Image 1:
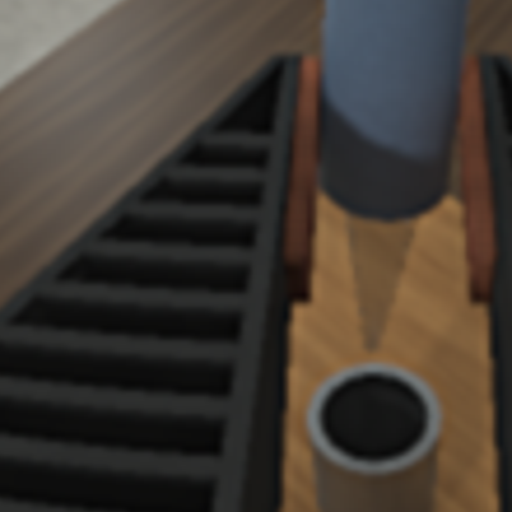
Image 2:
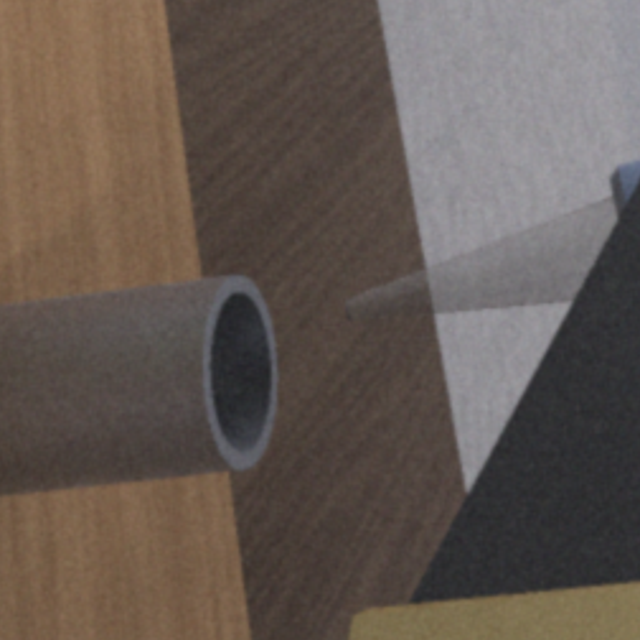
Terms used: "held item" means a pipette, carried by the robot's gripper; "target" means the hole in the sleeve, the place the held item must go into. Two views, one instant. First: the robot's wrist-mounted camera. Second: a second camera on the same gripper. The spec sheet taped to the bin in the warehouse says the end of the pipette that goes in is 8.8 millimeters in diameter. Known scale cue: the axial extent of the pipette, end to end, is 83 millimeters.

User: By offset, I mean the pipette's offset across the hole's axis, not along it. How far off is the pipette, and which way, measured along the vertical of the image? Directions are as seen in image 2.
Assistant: 3.9 mm toward the top

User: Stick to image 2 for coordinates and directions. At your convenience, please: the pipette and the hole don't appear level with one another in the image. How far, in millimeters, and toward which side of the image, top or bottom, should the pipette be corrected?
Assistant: Toward the bottom, 3.9 mm

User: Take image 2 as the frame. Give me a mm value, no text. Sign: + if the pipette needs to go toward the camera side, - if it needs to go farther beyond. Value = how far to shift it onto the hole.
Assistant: 2.6

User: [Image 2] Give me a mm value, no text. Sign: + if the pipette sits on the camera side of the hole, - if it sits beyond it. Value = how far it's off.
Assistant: -2.6

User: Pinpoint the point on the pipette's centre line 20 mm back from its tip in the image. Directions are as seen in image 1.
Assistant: (381, 221)

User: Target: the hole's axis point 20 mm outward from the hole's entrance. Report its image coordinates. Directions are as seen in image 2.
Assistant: (469, 344)

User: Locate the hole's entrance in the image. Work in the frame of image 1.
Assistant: (374, 416)

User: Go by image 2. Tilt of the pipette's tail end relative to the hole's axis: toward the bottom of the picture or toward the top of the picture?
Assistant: Up

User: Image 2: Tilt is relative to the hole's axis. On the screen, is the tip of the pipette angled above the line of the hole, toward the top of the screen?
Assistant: No

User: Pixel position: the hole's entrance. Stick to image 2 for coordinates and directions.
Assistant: (242, 370)

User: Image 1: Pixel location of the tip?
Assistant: (371, 347)

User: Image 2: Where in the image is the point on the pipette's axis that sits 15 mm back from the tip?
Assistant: (516, 270)

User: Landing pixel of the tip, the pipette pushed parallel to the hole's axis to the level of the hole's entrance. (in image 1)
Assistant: (372, 385)

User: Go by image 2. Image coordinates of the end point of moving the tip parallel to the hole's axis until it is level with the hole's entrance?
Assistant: (251, 322)

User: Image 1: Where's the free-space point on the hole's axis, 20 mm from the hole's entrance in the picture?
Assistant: (372, 327)

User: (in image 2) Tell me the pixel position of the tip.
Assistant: (347, 310)

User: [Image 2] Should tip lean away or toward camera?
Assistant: away

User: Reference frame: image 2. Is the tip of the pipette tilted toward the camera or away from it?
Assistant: toward

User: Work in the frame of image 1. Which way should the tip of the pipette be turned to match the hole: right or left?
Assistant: Right
